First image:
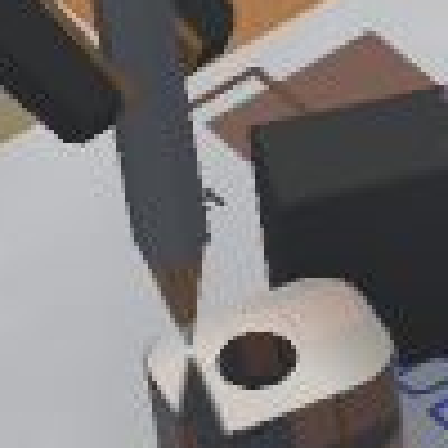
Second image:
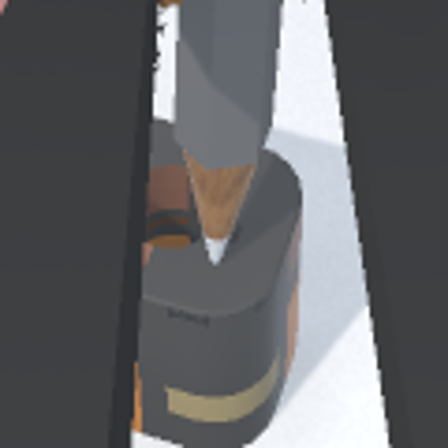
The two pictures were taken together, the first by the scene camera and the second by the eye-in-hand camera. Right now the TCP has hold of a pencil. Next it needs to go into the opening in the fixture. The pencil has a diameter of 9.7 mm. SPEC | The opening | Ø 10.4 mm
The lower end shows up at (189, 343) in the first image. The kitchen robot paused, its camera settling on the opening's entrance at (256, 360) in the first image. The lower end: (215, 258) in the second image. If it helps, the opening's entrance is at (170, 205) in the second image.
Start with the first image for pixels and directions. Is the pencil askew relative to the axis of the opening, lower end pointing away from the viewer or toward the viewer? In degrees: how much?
away, 4°
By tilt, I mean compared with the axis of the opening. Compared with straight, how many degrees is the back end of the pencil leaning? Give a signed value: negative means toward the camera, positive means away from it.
-4°
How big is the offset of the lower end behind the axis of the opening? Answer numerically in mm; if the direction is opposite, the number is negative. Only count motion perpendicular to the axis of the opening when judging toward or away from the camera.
3.1
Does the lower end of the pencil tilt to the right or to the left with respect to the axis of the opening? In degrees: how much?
right, 1°
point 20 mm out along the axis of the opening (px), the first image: (241, 246)
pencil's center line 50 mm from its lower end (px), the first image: (142, 66)
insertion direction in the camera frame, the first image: [0.01, 0.66, 0.76]
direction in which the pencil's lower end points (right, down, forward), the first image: [0.01, 0.61, 0.80]
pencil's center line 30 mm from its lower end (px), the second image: (227, 58)
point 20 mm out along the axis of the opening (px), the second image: (166, 85)
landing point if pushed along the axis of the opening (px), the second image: (215, 266)
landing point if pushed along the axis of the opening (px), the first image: (190, 351)
